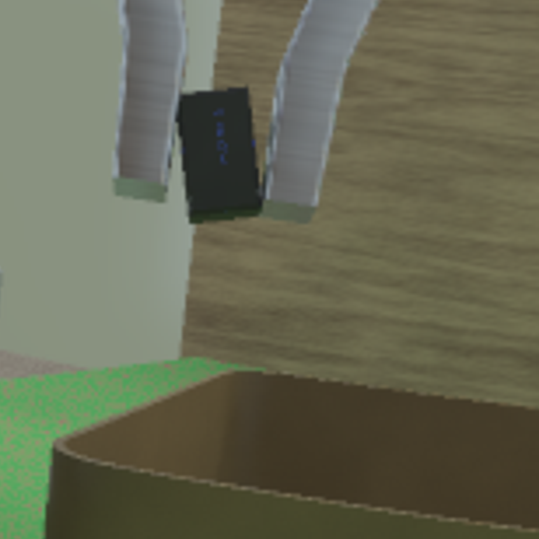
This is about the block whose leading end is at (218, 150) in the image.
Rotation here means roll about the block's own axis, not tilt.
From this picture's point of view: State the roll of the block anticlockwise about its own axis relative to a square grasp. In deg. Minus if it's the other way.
+15

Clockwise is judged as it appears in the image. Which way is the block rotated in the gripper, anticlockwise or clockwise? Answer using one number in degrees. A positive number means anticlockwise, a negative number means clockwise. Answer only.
+15
